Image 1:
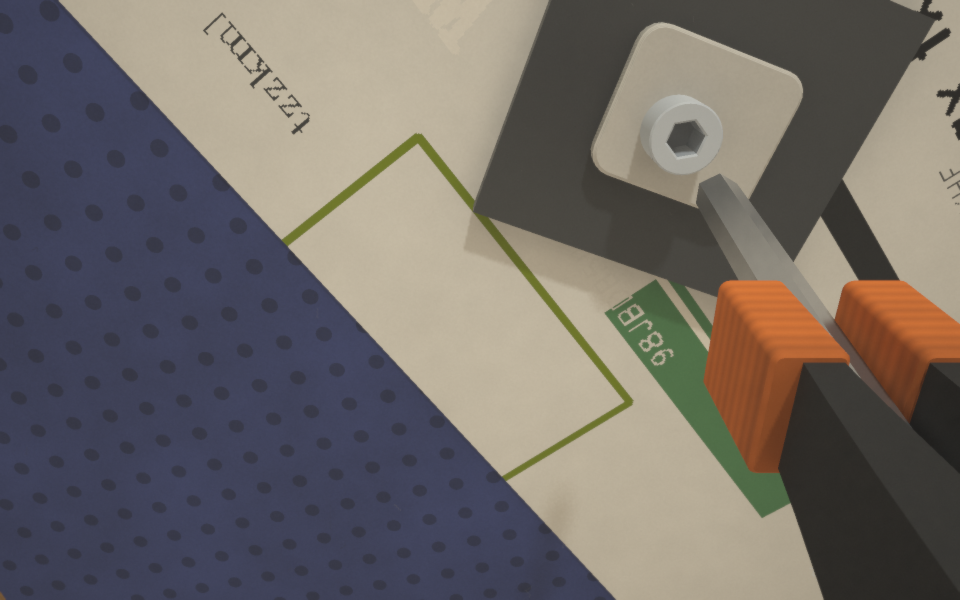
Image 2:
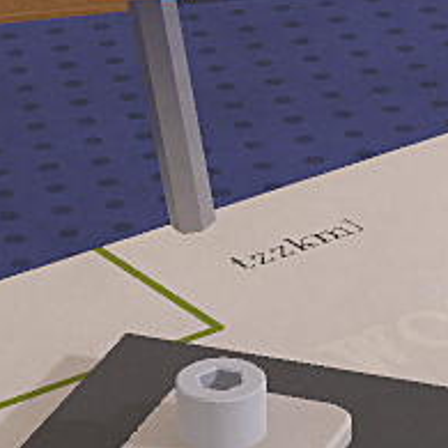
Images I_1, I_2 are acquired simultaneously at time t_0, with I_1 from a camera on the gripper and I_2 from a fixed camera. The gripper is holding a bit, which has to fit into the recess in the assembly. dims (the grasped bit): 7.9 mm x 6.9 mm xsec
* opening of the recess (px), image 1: (686, 139)
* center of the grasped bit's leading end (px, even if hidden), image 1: (715, 192)
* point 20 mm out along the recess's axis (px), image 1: (712, 160)
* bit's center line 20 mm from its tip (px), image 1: (747, 242)
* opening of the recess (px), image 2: (220, 378)
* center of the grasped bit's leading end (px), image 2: (193, 225)
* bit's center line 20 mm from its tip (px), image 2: (173, 117)
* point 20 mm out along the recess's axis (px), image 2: (216, 277)
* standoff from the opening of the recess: 29 mm
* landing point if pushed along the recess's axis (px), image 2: (199, 373)
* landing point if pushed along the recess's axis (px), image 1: (676, 156)
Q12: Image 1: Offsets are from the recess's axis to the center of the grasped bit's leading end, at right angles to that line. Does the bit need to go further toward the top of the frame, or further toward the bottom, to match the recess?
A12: Further toward the top
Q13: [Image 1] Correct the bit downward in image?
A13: No
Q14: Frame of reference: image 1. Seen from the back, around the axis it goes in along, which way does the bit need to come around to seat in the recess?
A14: Clockwise
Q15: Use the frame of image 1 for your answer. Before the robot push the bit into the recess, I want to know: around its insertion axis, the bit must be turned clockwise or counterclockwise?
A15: Clockwise
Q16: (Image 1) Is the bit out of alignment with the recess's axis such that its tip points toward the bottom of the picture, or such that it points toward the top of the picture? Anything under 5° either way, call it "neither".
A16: up
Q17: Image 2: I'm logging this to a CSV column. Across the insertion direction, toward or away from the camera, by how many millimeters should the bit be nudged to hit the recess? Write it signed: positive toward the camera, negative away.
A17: 2
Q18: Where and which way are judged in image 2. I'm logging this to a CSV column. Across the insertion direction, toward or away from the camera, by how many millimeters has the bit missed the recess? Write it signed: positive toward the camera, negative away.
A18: -2
